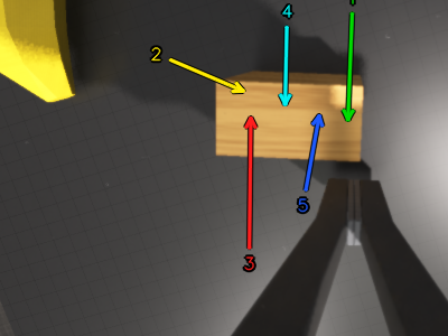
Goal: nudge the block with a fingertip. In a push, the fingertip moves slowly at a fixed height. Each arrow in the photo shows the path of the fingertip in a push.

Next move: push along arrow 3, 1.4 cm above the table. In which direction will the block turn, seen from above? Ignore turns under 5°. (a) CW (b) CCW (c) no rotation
a
